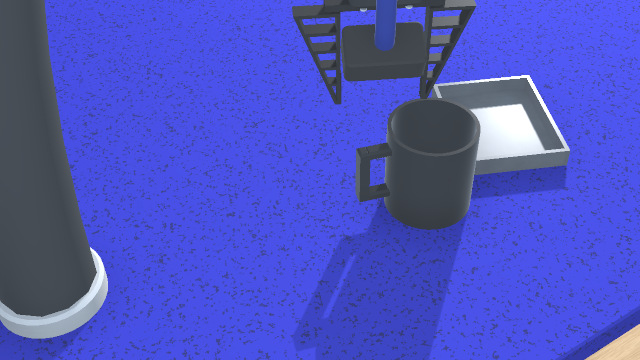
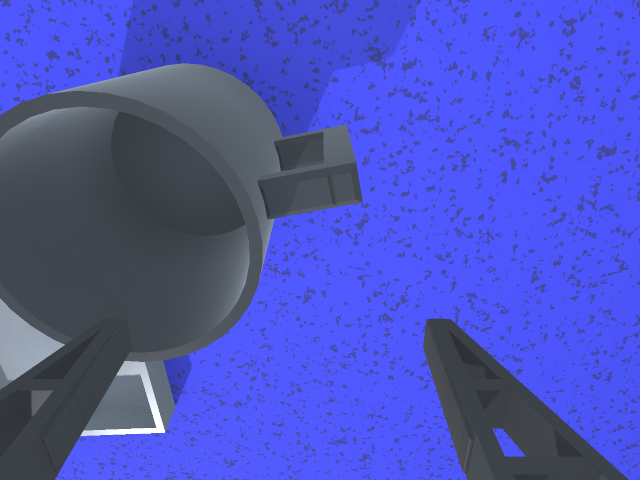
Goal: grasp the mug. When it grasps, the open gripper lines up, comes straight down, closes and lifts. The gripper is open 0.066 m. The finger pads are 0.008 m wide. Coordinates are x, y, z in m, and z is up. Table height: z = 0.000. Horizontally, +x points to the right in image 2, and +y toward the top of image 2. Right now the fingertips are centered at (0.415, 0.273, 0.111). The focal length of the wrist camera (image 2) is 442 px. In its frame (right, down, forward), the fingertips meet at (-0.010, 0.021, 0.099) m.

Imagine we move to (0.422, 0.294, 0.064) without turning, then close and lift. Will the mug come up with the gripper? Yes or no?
Yes

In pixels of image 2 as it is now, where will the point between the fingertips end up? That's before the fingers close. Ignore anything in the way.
(309, 178)

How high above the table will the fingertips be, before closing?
0.064 m

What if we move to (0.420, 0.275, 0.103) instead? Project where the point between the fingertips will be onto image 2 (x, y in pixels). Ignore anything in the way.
(297, 307)

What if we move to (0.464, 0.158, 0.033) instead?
(399, 424)

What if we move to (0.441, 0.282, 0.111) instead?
(393, 300)

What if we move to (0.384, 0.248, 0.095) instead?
(173, 369)

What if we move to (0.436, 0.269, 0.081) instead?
(358, 279)

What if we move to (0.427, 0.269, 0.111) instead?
(326, 349)

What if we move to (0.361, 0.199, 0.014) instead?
(190, 332)

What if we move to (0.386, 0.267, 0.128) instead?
(120, 410)
